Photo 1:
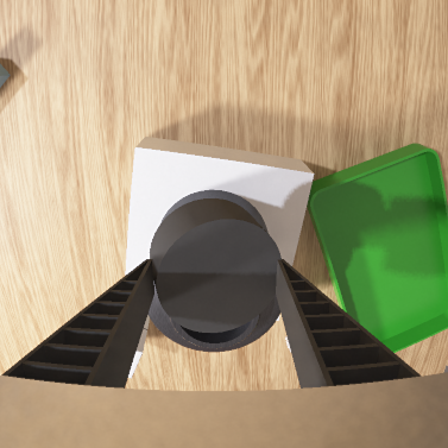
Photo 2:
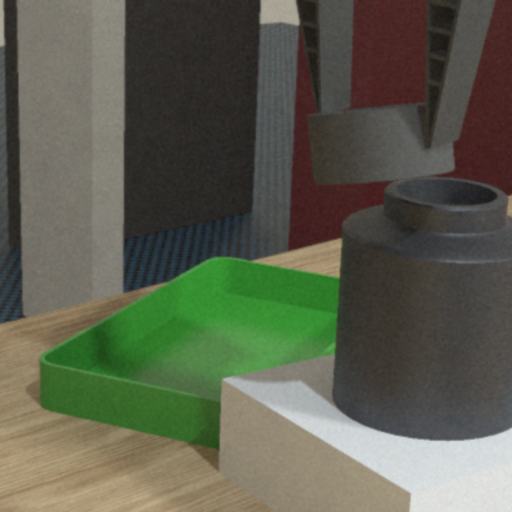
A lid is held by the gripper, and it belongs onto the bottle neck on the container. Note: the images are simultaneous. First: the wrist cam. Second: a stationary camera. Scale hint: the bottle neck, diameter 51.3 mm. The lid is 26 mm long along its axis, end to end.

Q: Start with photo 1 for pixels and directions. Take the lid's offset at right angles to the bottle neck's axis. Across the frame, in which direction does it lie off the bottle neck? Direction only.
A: left
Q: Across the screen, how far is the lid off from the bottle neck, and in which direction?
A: 3 mm to the left
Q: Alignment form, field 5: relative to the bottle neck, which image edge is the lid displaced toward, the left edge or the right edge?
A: Left edge
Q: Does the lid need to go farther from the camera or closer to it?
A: Farther from the camera, by 44 mm.
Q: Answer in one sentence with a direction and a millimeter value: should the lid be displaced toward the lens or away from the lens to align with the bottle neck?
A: It should be displaced 44 mm away from the lens.
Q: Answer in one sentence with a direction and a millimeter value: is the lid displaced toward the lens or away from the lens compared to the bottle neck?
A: It is displaced 44 mm toward the lens.
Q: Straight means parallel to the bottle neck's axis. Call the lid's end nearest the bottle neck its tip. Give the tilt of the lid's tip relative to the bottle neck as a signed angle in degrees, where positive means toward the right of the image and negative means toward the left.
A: -14°
